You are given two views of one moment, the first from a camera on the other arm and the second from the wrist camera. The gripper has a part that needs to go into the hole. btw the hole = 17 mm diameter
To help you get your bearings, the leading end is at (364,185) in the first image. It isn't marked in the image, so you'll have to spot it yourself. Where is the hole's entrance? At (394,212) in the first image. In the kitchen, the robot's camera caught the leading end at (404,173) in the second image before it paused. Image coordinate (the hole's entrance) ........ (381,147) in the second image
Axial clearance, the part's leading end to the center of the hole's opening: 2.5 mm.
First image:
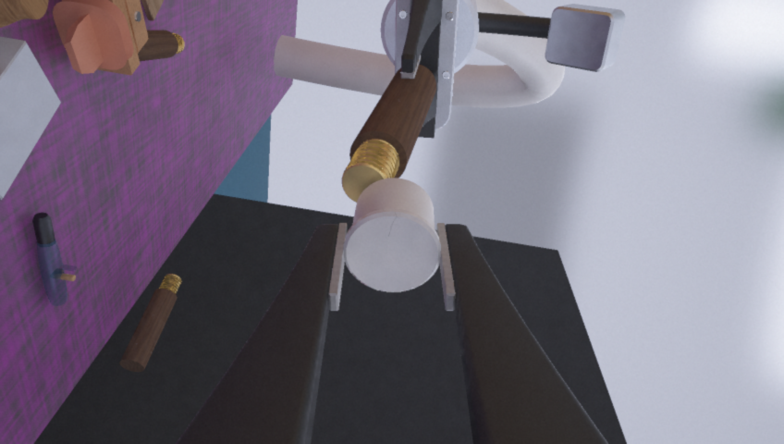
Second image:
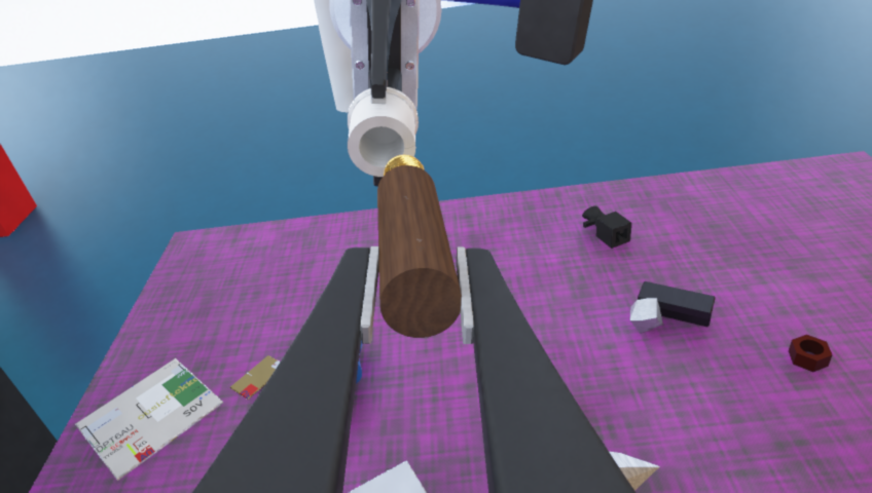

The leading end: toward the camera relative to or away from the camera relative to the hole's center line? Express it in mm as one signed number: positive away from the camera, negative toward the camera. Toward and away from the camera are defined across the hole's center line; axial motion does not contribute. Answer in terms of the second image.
+9.7
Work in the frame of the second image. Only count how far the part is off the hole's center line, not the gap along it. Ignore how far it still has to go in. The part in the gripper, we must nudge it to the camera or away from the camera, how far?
To the camera, 9.7 mm.
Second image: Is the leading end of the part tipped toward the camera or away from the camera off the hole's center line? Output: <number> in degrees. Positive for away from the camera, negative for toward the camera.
+10
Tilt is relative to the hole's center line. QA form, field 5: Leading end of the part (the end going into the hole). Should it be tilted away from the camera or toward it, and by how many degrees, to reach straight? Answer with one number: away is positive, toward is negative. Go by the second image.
-10°
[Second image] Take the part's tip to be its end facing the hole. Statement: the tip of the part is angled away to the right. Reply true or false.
false
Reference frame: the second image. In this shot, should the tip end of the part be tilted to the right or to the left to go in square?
It should be tilted to the right.
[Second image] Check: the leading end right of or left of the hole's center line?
Right
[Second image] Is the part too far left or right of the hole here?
right
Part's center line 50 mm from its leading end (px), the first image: (395,123)
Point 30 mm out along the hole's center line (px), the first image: (396,171)
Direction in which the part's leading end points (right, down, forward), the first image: [-0.21, 0.55, -0.81]
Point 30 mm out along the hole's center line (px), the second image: (379,189)
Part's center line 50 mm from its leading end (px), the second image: (411,229)
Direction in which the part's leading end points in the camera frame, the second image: [-0.09, -0.45, 0.89]
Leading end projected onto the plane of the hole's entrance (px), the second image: (404,170)
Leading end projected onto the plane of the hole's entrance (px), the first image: (363,189)
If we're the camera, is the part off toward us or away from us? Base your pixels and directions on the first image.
toward us
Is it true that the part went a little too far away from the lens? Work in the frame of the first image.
No
